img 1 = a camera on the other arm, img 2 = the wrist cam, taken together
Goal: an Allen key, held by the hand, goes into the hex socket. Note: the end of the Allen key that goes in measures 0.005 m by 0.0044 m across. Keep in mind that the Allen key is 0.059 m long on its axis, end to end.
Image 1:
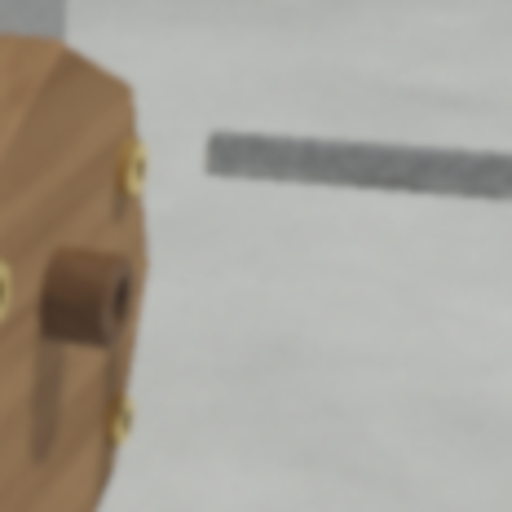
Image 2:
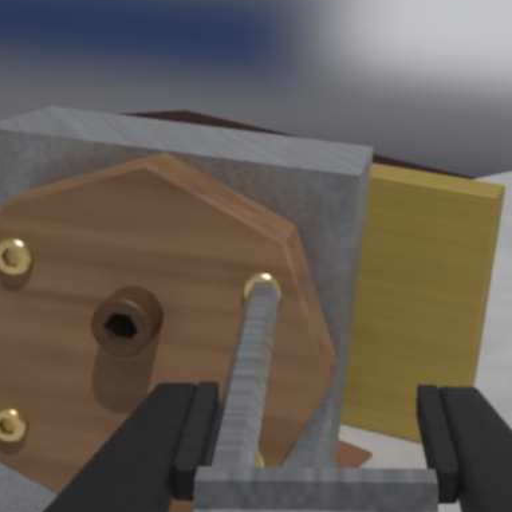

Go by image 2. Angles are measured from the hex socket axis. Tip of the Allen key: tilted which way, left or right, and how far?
7° to the left
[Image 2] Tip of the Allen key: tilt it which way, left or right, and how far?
7° to the right
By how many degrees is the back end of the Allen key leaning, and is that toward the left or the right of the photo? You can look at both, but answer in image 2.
7°, toward the right.
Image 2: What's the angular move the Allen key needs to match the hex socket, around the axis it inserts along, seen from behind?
5 degrees clockwise
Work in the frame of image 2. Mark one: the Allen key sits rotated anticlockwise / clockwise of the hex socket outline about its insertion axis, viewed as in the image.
anticlockwise
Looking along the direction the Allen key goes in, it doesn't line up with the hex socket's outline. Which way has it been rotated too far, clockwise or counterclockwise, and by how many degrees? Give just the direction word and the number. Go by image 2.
counterclockwise 5
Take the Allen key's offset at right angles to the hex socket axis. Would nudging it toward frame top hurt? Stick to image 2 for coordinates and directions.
Yes
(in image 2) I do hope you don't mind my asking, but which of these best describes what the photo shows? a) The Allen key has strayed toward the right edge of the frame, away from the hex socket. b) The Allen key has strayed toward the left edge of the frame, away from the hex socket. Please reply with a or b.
a
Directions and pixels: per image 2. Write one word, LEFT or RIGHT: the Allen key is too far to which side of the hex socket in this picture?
RIGHT
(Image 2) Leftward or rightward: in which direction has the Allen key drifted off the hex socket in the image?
Rightward
